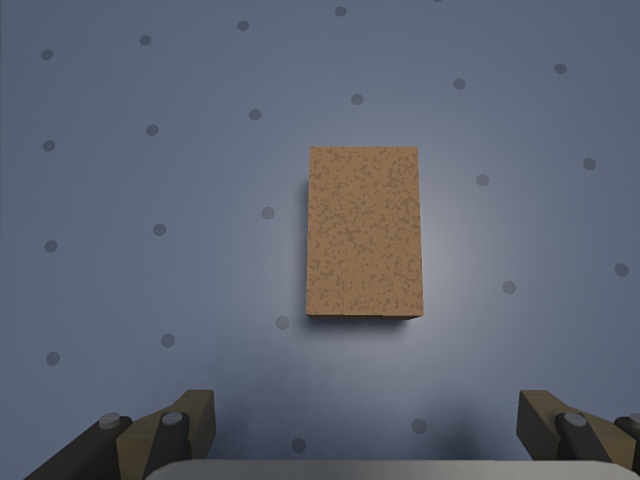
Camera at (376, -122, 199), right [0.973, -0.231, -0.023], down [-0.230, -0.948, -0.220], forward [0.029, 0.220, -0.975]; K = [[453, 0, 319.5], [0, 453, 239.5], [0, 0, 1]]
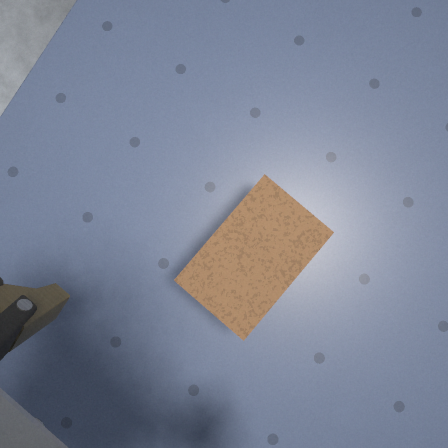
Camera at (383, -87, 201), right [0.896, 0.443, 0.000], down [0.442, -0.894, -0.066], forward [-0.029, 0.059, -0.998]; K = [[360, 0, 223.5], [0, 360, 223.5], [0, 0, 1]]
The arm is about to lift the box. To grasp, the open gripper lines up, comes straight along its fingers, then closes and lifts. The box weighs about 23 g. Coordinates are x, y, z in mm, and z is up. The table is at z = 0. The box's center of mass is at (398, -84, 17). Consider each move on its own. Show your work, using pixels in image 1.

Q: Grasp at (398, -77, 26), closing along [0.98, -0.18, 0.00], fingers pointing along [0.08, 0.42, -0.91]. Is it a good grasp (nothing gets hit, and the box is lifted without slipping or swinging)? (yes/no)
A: Open fingertips: (252, 222) and (463, 210)
Their height above the table: 26 mm
Way in: clear.
The fingers overlap it by 11 mm from their tips.
Width at the pads: 42 mm
Once gripped, the pads press on it head-on.
Weight: about 23 g
Center of mass: (361, 237)
The pads can hold that.
Answer: yes

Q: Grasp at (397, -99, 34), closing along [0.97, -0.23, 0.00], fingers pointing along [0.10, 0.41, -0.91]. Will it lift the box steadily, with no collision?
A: Open fingertips: (259, 267) and (487, 265)
Their height above the table: 34 mm
Way in: clear.
The fingers overlap it by 2 mm from their tips.
Width at the pads: 42 mm
Once gripped, the pads press on it head-on.
Weight: about 23 g
Center of mass: (361, 237)
The pads can hold that.
Answer: Yes
